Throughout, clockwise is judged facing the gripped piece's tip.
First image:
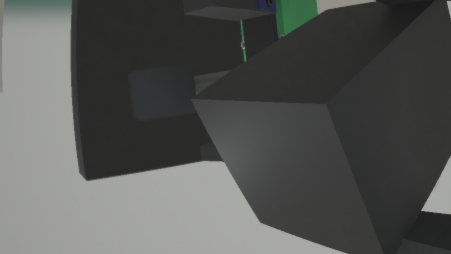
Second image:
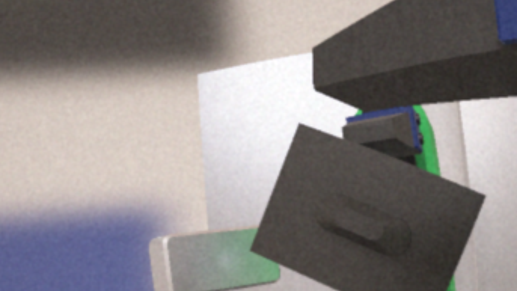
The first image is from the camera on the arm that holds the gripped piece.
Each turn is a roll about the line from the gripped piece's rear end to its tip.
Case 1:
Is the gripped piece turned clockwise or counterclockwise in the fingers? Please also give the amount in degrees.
30 degrees clockwise
